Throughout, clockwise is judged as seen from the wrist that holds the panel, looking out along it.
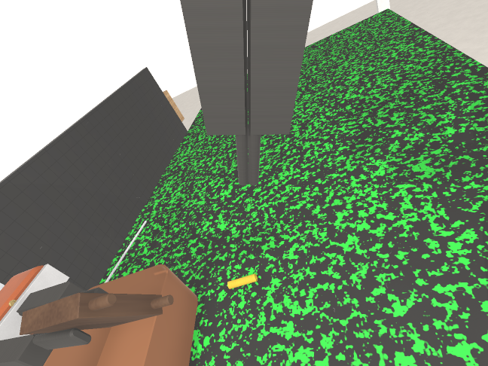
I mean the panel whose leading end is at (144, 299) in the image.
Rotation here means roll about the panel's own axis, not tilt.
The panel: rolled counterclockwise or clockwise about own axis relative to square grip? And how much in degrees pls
28° clockwise

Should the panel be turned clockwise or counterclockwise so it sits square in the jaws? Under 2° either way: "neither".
counterclockwise
